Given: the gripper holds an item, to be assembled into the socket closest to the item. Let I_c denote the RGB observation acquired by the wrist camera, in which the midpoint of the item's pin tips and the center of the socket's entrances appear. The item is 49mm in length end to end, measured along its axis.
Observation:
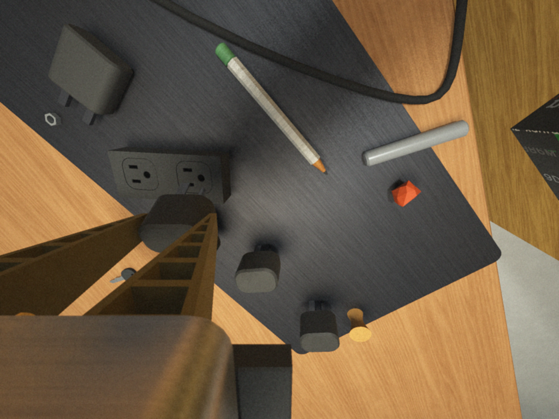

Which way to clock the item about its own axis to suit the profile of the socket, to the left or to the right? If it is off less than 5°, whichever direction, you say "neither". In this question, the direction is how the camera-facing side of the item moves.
neither

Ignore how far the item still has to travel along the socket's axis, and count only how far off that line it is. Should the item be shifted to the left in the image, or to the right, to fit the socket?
It should be shifted to the left.

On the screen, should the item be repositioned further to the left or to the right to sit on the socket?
It should be repositioned further to the left.

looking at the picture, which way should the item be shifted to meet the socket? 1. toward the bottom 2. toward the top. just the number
2

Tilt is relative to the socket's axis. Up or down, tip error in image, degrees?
Up 19.8°

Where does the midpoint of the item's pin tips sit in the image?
(195, 190)

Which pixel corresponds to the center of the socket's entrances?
(194, 177)

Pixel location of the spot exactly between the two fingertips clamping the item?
(180, 223)

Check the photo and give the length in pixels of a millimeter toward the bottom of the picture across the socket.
1.2

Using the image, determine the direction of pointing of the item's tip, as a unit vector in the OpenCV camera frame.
[0.00, -0.68, 0.73]

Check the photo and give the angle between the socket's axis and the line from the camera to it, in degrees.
30.3°

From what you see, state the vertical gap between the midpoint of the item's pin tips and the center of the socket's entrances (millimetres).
25 mm

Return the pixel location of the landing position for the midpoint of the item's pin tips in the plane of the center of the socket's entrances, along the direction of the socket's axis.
(208, 180)

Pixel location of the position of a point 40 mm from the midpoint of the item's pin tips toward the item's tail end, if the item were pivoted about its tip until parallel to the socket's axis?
(165, 211)

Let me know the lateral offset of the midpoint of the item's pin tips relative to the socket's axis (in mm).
12 mm
